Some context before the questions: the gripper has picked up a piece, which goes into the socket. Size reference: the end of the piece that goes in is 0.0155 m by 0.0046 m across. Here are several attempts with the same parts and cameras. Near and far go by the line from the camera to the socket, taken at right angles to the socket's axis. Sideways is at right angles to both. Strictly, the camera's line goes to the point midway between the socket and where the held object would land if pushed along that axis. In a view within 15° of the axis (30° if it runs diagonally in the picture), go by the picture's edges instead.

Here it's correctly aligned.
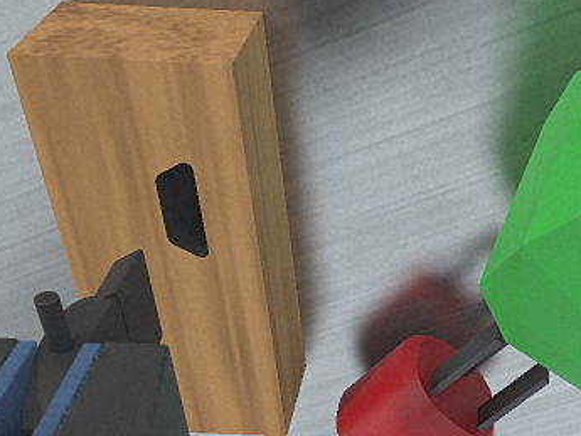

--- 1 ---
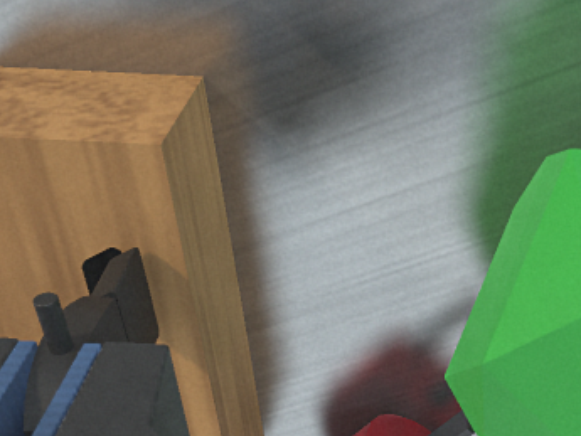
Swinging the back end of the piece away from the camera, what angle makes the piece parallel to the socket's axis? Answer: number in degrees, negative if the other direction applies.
-0.2

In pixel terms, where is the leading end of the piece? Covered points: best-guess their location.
(134, 290)

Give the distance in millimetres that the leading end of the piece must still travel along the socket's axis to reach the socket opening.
0.8 mm

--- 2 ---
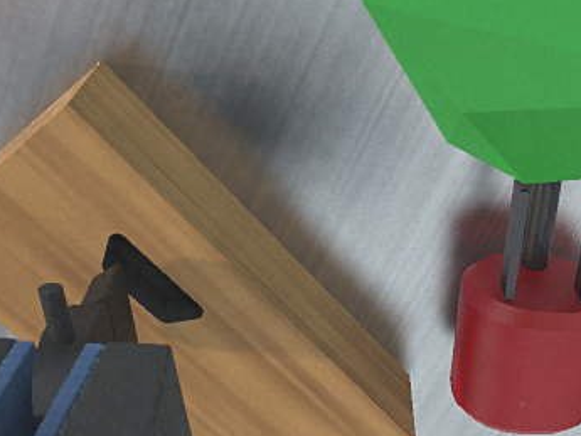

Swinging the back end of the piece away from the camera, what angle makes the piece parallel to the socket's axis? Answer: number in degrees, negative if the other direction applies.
0.1

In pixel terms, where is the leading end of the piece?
(115, 309)

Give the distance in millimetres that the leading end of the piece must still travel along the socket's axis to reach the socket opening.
3.4 mm

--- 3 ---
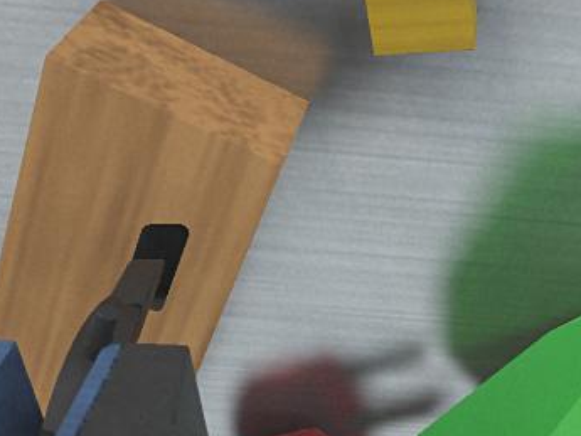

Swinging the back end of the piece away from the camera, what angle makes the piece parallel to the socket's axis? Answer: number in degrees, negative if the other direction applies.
-0.3

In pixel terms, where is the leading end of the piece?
(137, 292)

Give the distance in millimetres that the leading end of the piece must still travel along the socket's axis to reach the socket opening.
9.1 mm

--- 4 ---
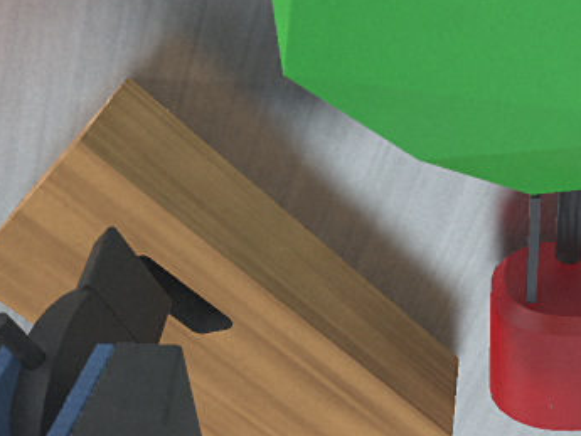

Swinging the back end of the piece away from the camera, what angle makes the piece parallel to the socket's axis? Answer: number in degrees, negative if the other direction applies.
-10.1

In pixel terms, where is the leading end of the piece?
(130, 267)

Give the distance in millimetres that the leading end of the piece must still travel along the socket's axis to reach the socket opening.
8.7 mm

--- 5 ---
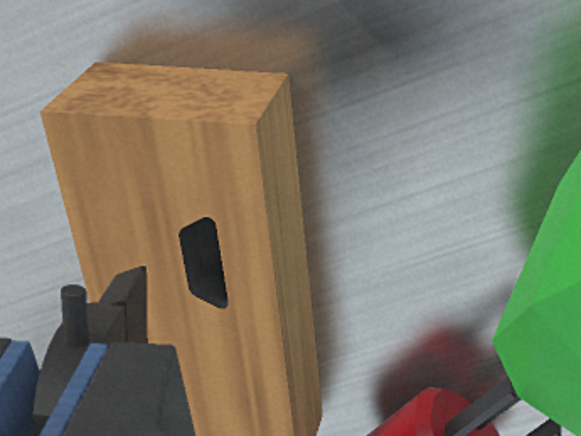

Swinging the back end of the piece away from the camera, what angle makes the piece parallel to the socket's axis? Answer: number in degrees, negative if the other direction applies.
6.3

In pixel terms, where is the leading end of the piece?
(131, 309)

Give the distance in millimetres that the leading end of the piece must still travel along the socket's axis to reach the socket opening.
22.0 mm

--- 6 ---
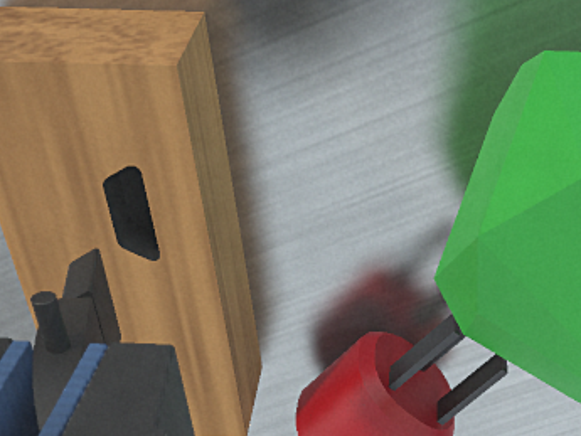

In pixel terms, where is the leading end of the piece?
(94, 293)

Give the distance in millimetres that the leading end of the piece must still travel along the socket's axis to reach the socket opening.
23.2 mm

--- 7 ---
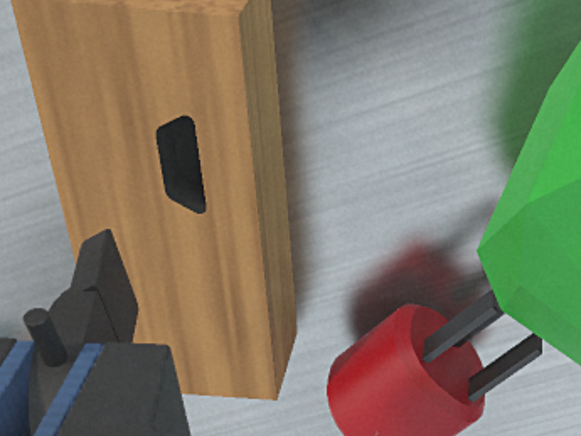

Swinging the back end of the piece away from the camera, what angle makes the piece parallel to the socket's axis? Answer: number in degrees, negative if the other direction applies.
-5.1

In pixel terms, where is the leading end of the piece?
(109, 269)

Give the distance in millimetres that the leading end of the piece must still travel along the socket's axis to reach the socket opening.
29.3 mm
